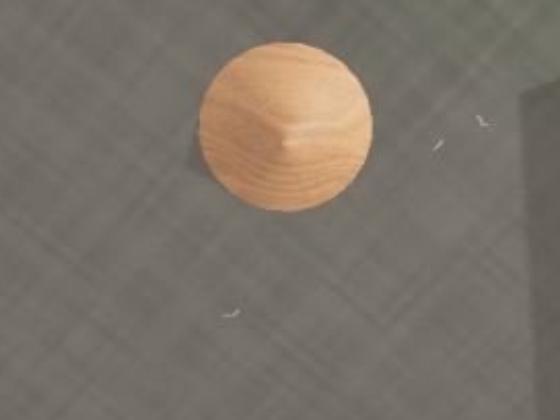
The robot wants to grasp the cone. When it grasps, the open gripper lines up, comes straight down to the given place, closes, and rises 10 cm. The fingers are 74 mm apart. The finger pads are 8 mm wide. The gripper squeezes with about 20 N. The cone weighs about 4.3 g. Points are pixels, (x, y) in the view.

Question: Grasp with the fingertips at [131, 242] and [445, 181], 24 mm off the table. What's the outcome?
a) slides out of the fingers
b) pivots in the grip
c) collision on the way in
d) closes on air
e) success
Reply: d
